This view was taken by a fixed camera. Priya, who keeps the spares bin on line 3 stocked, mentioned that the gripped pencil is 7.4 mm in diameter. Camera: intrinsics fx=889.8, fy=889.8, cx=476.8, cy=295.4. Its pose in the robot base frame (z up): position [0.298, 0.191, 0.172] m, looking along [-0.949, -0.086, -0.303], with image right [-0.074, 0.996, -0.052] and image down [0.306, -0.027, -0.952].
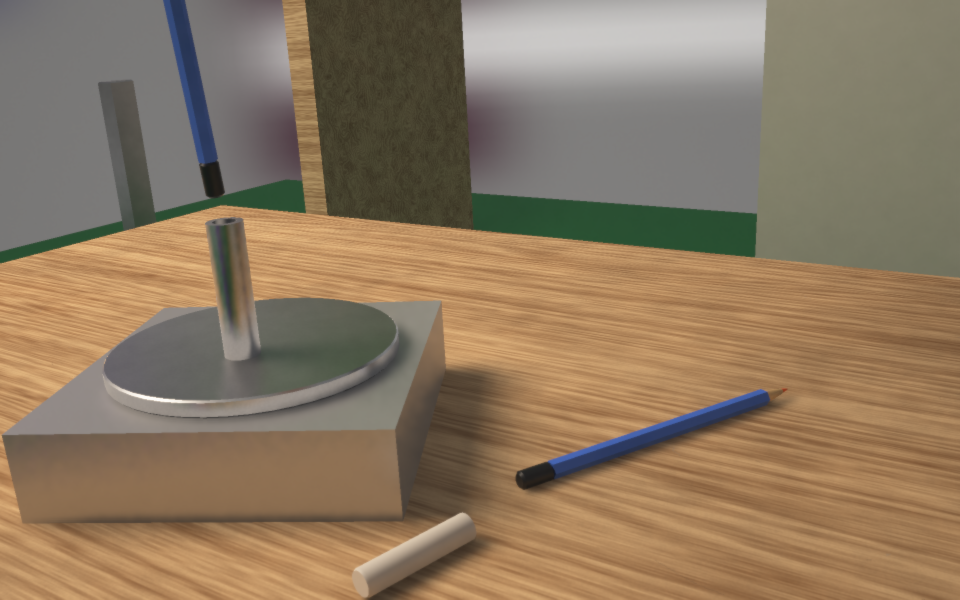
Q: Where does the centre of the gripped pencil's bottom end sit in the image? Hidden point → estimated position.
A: [215, 196]
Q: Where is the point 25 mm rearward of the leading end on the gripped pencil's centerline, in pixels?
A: [202, 133]
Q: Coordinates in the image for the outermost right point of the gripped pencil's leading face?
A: [222, 194]
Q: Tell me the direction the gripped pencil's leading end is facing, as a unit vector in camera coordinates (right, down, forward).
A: [0.07, 0.90, 0.43]
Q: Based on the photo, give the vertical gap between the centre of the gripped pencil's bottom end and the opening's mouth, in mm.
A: 10.1 mm
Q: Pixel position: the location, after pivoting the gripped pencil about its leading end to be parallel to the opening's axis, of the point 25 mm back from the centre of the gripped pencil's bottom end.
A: [206, 131]
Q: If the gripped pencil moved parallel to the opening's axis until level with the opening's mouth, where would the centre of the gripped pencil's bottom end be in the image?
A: [219, 221]
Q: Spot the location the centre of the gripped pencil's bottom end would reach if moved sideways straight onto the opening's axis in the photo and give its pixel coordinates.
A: [220, 196]
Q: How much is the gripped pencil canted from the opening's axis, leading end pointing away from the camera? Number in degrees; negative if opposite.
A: 7
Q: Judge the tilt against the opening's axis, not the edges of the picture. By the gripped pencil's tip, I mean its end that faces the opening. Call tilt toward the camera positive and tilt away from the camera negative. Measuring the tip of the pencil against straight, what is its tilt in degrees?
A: -7°
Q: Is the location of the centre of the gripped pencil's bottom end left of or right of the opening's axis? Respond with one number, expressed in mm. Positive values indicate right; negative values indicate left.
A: -1.8
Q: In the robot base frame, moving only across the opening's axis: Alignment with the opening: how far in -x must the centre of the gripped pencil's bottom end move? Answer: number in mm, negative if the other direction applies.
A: -0.5
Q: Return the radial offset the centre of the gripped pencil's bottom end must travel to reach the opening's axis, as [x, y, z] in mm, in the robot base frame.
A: [0.5, 2.1, 0.0]
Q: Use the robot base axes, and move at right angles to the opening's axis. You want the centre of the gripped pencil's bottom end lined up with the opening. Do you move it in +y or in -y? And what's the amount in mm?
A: +y, 2.1 mm
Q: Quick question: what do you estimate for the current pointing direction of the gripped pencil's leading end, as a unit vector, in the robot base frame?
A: [-0.14, 0.01, -0.99]
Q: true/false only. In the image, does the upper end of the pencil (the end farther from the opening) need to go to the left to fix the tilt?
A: false
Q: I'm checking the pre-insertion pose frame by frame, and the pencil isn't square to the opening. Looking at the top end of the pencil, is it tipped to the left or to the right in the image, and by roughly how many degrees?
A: To the left, about 4°
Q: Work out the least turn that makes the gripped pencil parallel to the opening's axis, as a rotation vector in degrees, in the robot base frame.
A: [-1, -8, 0]
